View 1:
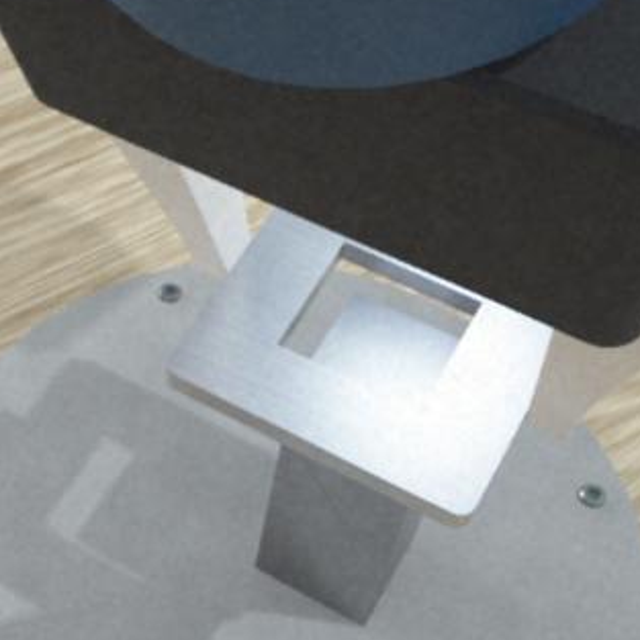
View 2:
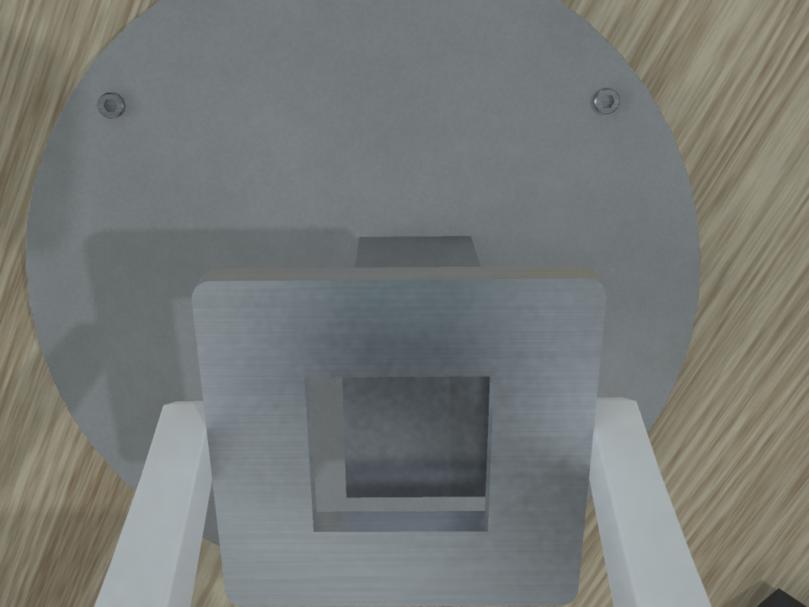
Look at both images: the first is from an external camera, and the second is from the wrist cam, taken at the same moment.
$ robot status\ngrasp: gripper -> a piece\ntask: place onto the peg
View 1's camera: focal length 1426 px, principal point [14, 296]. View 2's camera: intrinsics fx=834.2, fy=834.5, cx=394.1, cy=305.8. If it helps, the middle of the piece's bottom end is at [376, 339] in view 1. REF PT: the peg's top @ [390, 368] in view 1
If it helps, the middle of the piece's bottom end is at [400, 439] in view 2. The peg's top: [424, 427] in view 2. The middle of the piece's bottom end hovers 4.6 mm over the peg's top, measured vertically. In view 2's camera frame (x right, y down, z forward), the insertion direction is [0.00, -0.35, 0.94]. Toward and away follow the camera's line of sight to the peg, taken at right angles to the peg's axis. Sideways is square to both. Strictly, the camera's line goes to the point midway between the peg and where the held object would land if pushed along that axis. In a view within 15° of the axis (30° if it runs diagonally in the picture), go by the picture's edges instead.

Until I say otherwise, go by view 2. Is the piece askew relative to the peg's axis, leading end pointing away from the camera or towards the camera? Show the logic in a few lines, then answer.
If it were straight, the piece would be seen about 29° from end-on
It's seen about 32° from end-on
Its tail end leans 32 - 29 = 3° away from the camera, so its leading end points towards the camera
Answer: towards
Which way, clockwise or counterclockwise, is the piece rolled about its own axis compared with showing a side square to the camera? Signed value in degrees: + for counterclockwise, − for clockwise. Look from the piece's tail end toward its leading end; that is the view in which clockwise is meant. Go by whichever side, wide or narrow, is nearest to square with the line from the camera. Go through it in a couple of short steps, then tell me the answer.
Across its leading end, its midline runs from [216, 439] to [584, 438]
Square to the camera, that would run from [216, 438] to [583, 439]
So it's rolled about 1° counterclockwise
Answer: 1
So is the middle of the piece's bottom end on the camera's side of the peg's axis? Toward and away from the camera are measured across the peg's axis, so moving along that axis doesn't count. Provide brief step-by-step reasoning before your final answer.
View 2: leading end at [400, 439], peg at [424, 427]
View 1: leading end at [376, 339], peg at [390, 368]
Let g be the gap along the axis, d the offset away from view 2's camera, and s the offset to the right in view 2
s ≈ -3.6 mm
In view 2 it looks 1.3 mm out along the axis: 0.48 g + 0.88 d + 0.03 s = 1.3
In view 1 it looks 3.9 mm out along the axis: 0.61 g - 0.78 d - 0.13 s = 3.9
Solving: g = 4.5 mm, d = -0.9 mm
Answer: yes
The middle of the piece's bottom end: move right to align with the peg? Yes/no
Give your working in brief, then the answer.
Leading end at [400, 439], peg at [424, 427]
Gap along the axis ≈ 4.6 mm
Pushed straight on, it lands at [399, 423]
Its miss has a component of 24.5 px left
Scale that way ≈ 6.86 px/mm
Offset = 24.5 / 6.86 = 3.6 mm
Answer: yes
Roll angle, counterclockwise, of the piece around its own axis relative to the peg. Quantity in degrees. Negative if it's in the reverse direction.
0
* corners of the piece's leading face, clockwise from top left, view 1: [305, 177], [588, 296], [462, 535], [160, 383]
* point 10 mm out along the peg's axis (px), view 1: [401, 331]
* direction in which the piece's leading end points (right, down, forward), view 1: [0.06, 0.60, 0.80]
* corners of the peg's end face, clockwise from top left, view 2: [341, 354], [508, 353], [502, 496], [346, 497]
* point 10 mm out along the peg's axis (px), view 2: [426, 463]
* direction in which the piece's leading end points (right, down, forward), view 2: [0.01, -0.39, 0.92]
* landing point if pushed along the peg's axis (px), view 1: [372, 356]
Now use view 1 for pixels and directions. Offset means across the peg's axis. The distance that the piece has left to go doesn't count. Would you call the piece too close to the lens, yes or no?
No
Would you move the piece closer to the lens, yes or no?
Yes
